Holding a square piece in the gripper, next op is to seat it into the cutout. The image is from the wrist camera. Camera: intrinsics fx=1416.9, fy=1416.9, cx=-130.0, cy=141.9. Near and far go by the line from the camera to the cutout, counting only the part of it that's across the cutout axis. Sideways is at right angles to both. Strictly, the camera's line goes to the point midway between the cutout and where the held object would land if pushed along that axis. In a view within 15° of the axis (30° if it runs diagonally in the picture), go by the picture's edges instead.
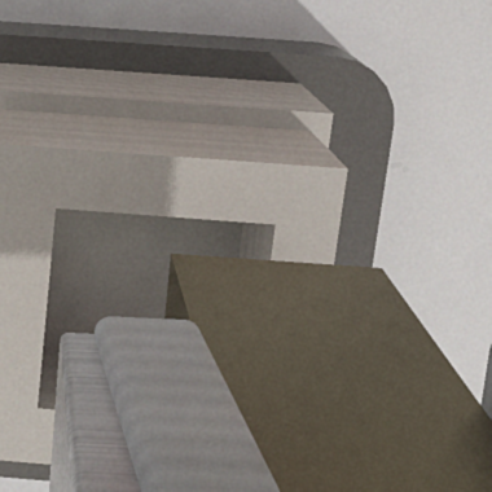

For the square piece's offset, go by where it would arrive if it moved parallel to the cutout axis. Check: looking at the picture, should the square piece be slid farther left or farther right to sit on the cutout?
Farther left
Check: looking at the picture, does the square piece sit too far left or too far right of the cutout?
Too far right
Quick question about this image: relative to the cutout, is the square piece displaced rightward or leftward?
It's displaced rightward.
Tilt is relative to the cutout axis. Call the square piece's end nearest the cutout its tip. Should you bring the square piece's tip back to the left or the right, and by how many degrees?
The left, 2.1°
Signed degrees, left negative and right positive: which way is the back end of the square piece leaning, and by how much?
-2.1°
